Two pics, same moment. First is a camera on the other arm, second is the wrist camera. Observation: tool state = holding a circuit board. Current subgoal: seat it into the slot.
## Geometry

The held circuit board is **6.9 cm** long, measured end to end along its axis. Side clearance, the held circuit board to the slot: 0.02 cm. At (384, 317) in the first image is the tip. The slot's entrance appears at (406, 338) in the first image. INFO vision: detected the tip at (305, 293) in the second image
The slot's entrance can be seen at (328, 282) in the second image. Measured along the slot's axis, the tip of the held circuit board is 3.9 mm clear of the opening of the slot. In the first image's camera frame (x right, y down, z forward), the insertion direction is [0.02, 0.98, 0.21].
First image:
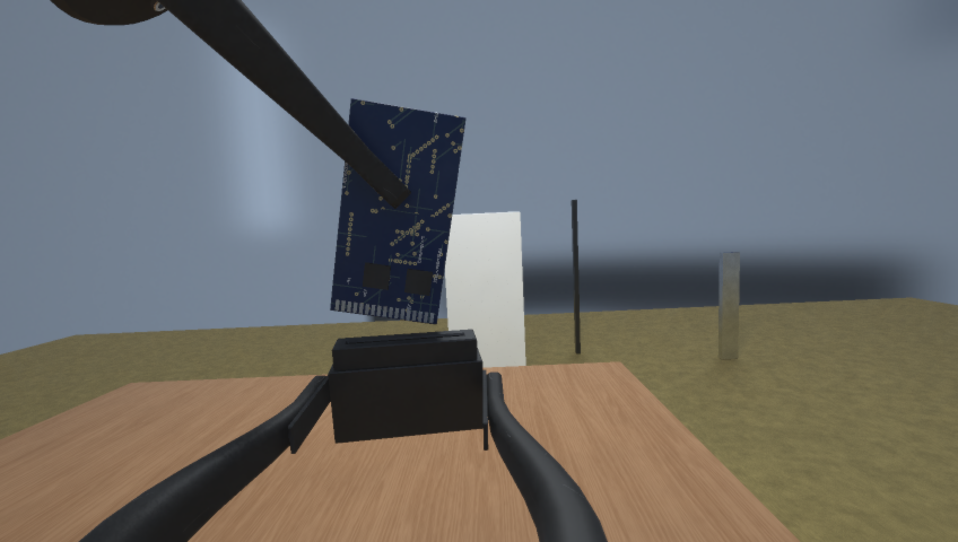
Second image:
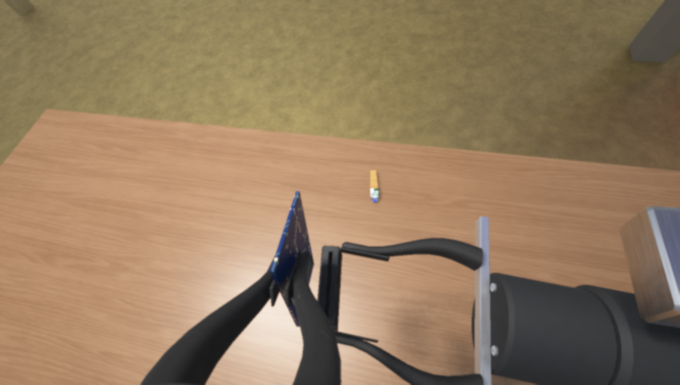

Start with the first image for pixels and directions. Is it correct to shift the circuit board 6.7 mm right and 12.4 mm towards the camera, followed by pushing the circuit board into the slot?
Not yet. Swing the circuit board's tail end 10° left, pivoting on its tip. Turn it 6° counterclockwise, as seen from its tail end. Then make that move, and guide it straight in.

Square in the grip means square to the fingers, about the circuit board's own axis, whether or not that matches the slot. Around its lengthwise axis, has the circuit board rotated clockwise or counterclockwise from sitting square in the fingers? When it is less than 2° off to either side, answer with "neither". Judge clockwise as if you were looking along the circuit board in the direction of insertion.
clockwise
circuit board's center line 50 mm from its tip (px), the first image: (402, 168)
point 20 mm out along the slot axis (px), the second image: (326, 274)
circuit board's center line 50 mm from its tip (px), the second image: (293, 250)
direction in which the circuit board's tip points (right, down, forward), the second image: [0.02, 0.61, 0.79]
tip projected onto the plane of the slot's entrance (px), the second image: (306, 294)
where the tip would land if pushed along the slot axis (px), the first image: (385, 327)
